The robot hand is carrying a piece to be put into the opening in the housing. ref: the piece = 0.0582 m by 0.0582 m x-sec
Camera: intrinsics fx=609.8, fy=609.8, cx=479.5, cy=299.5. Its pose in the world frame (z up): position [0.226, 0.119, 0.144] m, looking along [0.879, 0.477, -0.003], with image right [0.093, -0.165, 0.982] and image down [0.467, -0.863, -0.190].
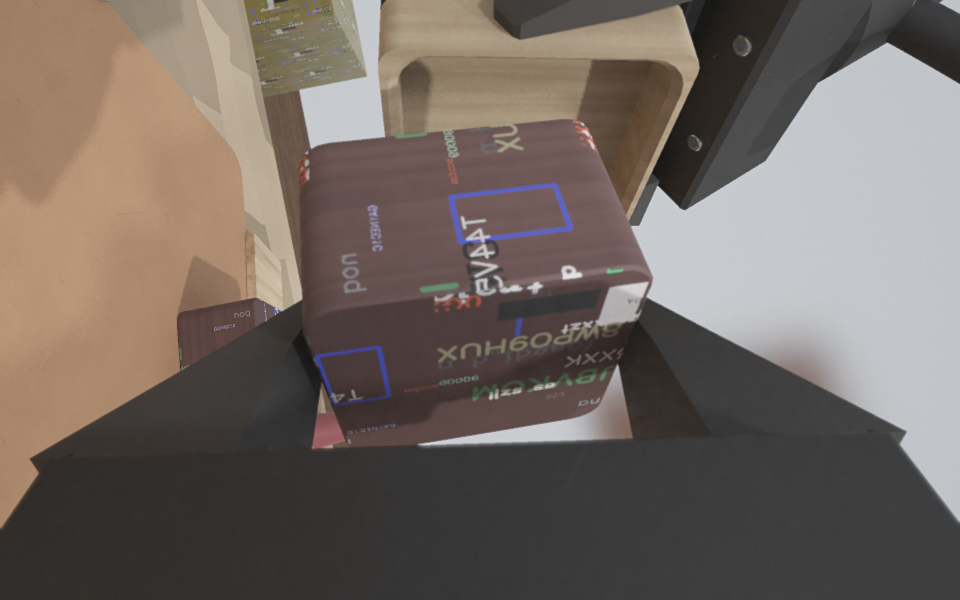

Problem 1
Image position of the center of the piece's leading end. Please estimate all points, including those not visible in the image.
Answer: (449, 231)
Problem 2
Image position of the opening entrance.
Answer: (523, 163)
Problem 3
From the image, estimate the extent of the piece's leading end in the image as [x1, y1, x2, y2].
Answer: [295, 116, 591, 317]
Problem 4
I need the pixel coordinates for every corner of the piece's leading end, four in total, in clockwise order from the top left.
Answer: (295, 146), (591, 116), (554, 288), (343, 317)
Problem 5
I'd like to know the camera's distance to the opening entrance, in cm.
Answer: 15.3 cm
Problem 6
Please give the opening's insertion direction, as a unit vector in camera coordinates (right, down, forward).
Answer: [-0.05, -0.88, 0.47]
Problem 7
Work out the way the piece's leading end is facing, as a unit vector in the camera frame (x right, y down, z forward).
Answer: [-0.19, -0.81, 0.56]
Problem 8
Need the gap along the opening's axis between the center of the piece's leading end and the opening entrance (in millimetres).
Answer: 19.3
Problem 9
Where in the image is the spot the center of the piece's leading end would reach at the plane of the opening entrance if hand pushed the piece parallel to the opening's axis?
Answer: (447, 165)
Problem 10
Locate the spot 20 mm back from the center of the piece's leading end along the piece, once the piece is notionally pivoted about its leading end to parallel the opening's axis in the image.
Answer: (452, 308)
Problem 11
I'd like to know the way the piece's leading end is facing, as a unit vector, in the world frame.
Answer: [0.10, 0.99, -0.03]
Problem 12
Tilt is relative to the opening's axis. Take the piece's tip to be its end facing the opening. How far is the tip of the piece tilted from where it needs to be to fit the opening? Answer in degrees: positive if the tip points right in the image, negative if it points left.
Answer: -8°
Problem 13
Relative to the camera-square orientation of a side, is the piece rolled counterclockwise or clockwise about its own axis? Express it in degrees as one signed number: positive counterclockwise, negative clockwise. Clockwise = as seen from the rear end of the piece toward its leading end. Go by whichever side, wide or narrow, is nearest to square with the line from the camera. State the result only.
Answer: -7
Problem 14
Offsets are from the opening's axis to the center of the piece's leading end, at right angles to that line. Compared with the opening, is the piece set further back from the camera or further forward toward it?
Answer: Further forward
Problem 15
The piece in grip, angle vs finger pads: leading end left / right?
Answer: left
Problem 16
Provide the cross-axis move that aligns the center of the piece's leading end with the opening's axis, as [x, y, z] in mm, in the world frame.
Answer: [2.2, -2.1, 18.3]
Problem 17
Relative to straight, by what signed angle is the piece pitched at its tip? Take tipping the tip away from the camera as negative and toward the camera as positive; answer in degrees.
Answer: -6°
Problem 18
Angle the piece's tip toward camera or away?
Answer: toward
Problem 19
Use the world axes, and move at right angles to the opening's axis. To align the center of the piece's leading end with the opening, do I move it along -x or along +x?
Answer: +x
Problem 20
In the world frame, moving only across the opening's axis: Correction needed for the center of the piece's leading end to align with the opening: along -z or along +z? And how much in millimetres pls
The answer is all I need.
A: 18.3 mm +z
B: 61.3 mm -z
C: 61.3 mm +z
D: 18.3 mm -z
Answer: A
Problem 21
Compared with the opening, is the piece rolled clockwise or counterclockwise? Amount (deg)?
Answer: 1° counterclockwise
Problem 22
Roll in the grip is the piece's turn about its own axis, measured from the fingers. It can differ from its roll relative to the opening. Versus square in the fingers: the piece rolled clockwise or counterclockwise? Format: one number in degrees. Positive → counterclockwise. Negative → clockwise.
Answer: -1
